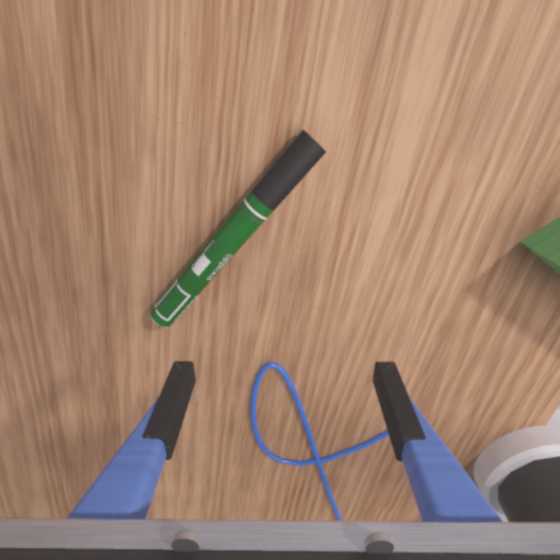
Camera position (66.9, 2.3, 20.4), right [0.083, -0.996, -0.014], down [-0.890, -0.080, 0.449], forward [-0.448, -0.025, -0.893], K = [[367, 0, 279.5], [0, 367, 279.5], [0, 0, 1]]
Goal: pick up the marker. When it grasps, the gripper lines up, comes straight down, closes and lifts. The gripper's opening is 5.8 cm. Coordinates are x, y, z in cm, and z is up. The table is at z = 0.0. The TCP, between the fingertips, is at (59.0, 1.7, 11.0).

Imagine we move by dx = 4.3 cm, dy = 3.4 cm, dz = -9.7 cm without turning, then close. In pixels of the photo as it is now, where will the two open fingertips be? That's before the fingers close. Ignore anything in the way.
(167, 171) and (281, 171)

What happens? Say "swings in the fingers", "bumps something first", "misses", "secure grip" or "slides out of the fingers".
bumps something first

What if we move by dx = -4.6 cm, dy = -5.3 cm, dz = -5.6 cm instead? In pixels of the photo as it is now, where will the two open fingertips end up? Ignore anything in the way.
(321, 374) and (433, 374)

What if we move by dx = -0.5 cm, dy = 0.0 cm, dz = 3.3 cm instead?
(166, 475) and (397, 476)
